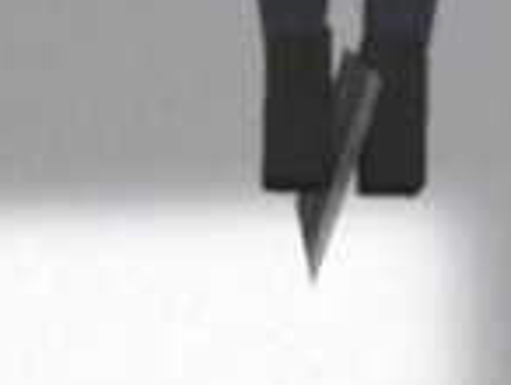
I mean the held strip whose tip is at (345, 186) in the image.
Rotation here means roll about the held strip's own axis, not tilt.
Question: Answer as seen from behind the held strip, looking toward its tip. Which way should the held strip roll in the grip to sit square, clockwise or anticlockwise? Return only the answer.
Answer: Clockwise
